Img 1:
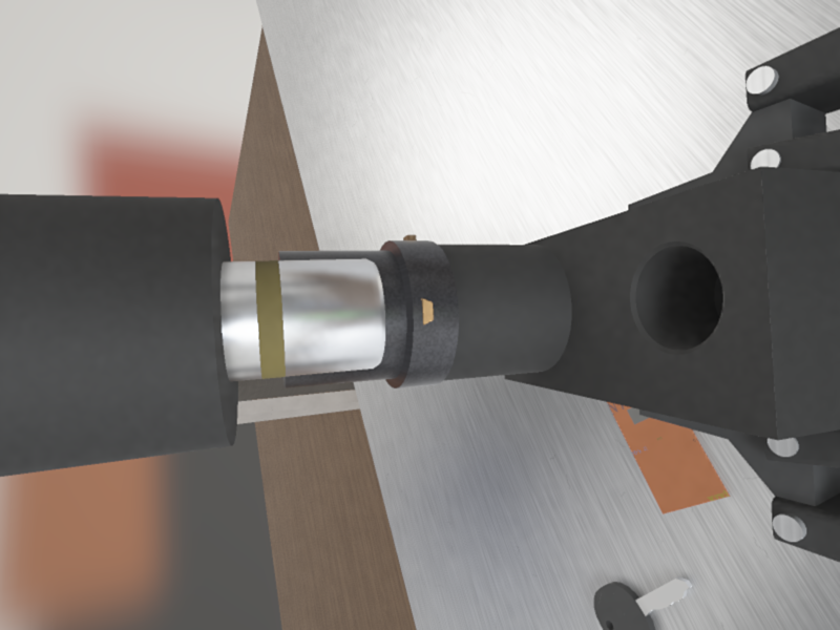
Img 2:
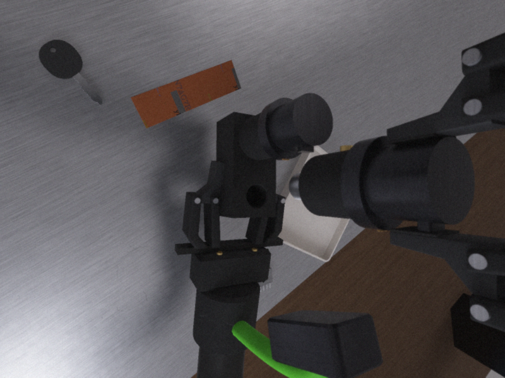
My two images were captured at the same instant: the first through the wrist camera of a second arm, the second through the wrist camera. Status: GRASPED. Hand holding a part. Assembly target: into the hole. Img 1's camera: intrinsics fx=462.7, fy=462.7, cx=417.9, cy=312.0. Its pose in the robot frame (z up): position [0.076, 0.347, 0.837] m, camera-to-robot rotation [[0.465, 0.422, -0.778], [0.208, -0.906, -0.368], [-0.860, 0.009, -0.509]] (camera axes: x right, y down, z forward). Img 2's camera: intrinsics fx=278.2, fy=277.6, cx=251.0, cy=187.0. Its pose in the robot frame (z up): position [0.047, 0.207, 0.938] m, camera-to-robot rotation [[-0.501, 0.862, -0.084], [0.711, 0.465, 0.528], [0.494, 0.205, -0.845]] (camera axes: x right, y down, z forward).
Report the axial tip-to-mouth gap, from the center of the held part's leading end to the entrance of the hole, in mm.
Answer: 52.1 mm

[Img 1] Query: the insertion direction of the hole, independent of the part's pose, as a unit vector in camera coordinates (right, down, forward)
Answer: [0.95, -0.04, 0.30]

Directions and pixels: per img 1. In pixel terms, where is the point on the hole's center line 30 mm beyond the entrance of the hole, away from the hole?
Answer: [520, 304]

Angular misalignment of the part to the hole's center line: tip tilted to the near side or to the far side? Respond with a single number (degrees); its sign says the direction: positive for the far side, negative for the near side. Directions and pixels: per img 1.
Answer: 0

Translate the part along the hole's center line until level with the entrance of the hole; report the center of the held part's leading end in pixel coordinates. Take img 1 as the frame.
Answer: [644, 301]

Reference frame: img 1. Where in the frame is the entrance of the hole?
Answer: [671, 298]

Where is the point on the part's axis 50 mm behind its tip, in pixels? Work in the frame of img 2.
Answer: [366, 183]

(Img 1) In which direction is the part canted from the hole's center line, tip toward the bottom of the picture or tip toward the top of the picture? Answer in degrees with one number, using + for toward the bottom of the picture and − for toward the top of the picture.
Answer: -1

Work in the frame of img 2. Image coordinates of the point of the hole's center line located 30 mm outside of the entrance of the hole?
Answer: [279, 196]

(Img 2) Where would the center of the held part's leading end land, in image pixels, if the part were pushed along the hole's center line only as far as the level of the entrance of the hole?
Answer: [256, 188]

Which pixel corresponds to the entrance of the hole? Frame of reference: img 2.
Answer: [257, 196]

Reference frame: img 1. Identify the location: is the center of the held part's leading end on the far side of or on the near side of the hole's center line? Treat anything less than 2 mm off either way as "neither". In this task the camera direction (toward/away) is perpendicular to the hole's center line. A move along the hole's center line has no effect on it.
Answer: far side

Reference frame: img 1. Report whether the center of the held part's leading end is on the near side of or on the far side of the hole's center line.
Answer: far side

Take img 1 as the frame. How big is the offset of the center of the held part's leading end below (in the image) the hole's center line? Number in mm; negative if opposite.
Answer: 0.4

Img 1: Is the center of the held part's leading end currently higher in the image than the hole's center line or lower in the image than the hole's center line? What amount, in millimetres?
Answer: lower, 0.4 mm

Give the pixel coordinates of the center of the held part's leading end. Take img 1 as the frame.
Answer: [373, 313]

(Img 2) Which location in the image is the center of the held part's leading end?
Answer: [299, 186]

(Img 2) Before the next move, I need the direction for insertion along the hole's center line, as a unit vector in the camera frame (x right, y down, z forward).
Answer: [-0.49, 0.02, 0.87]
